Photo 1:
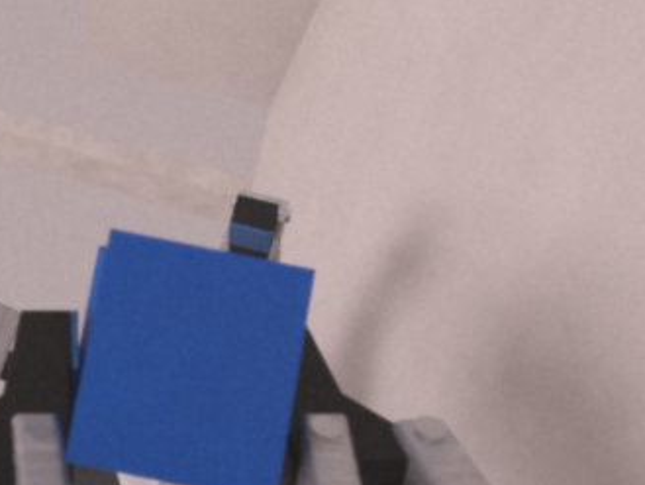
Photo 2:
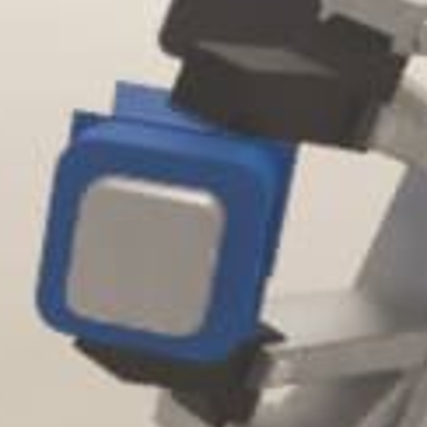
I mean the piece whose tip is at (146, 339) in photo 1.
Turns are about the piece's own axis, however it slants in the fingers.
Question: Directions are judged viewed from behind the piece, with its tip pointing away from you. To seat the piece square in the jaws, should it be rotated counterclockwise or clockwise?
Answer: Counterclockwise

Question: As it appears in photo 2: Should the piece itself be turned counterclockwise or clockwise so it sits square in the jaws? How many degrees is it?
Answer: 11.4° clockwise

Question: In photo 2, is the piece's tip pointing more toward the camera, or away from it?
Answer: Toward
